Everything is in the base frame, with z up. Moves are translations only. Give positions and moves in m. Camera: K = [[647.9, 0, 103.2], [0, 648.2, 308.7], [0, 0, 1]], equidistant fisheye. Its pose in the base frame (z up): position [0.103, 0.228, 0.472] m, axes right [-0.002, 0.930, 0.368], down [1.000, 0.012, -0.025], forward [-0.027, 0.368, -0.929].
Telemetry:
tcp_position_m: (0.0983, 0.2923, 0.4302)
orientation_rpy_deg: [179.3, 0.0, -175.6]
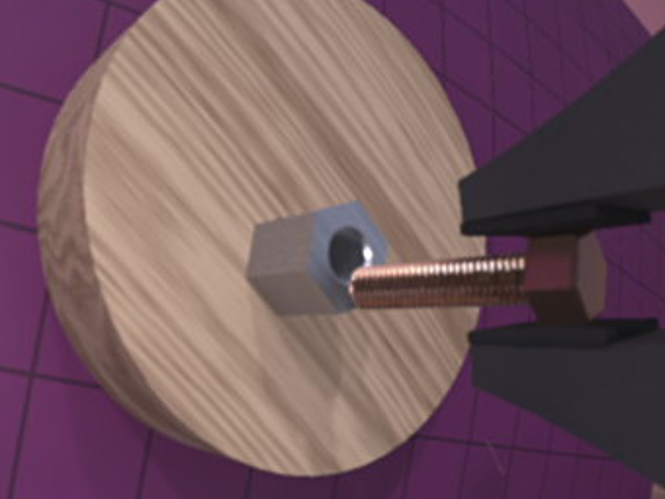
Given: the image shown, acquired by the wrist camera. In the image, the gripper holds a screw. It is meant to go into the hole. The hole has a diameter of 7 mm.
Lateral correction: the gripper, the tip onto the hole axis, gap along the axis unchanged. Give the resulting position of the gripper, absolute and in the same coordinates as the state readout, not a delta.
(0.0940, 0.2902, 0.4302)
